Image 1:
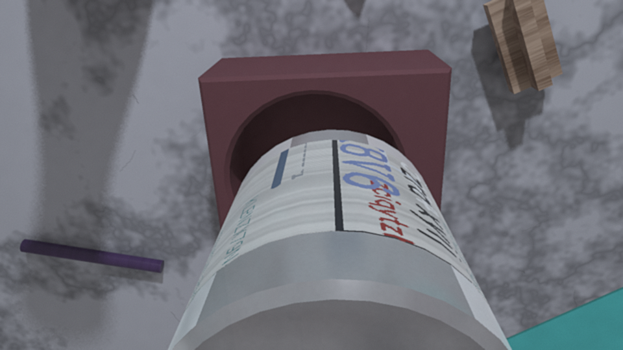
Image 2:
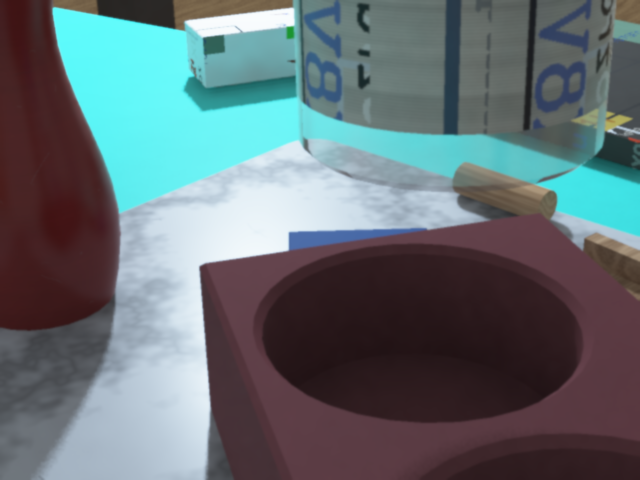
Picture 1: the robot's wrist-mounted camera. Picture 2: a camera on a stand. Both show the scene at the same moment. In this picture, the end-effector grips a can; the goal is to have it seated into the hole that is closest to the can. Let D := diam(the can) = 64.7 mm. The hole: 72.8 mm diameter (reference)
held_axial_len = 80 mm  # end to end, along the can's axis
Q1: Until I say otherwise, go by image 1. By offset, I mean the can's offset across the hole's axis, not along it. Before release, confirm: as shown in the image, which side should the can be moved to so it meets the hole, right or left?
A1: Left
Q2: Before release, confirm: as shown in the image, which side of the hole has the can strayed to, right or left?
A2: Right
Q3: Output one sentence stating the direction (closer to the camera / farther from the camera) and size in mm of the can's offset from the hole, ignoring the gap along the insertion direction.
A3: The can is 4.3 mm closer to the camera.
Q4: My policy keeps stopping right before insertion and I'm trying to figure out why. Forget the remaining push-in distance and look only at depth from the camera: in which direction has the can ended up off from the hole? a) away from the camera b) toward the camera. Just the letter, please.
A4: b
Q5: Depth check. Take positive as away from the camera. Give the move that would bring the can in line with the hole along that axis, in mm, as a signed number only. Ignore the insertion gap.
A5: +4.3
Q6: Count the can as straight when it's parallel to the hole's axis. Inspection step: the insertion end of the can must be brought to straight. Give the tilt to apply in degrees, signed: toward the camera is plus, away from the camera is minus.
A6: 2.4°
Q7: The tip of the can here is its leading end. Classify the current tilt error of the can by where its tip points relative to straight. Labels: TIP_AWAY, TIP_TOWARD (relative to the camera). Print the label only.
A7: TIP_AWAY
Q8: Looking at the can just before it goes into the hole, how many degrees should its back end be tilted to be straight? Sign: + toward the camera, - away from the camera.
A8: -2.4°
